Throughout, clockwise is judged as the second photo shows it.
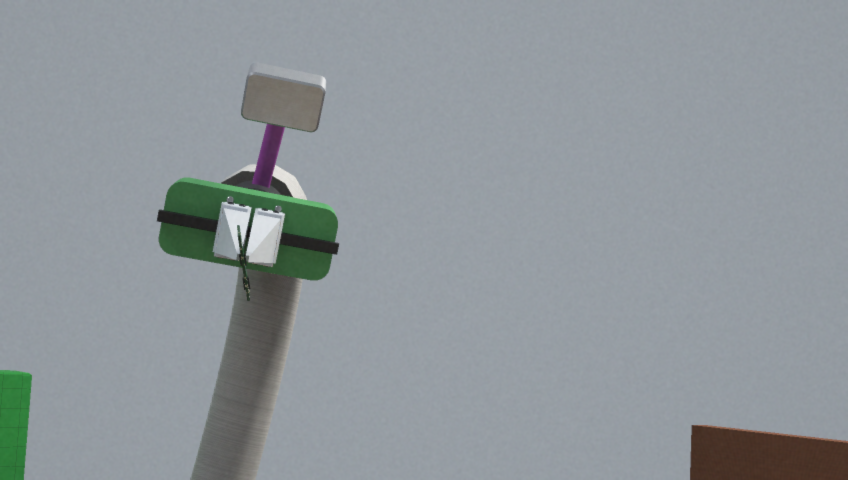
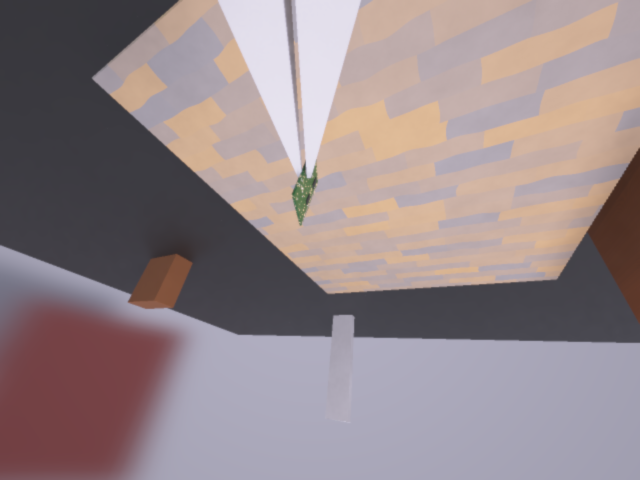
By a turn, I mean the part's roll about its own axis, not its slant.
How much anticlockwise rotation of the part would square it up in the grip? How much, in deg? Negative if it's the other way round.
+19
